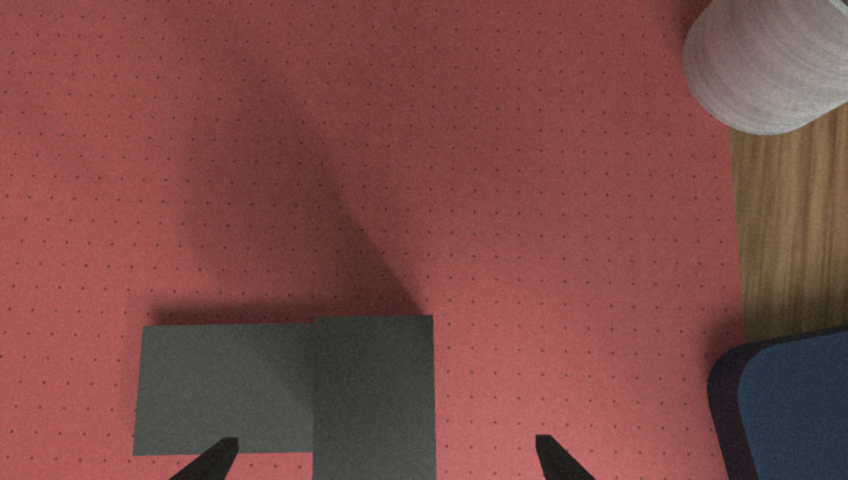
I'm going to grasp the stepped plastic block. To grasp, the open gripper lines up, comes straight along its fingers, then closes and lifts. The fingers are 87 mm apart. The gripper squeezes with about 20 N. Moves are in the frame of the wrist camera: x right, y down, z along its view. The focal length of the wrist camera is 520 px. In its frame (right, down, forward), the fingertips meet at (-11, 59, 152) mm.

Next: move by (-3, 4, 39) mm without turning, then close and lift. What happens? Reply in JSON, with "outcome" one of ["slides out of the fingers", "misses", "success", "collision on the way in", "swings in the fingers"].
{"outcome": "success"}
